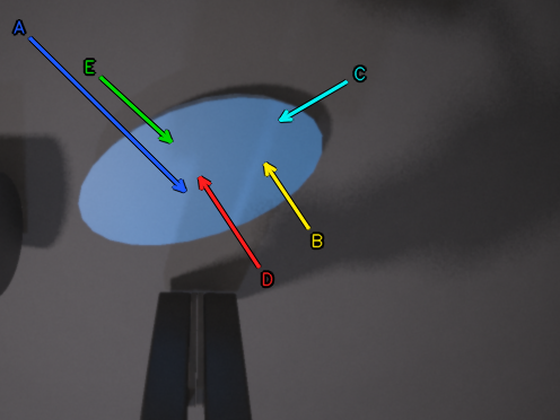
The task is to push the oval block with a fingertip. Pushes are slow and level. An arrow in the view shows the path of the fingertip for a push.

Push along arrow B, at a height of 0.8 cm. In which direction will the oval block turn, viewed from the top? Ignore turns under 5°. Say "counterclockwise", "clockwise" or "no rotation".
counterclockwise
